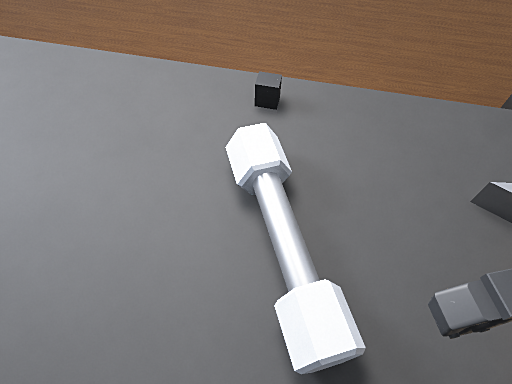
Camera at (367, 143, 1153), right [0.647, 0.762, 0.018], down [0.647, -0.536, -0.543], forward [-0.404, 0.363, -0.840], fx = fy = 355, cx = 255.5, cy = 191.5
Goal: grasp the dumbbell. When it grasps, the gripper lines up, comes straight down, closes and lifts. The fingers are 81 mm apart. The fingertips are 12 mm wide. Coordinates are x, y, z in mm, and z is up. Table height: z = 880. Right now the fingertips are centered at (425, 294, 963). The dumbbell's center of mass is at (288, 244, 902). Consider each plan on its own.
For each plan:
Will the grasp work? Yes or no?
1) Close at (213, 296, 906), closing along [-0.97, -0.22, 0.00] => No
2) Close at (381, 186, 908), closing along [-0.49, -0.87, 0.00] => No
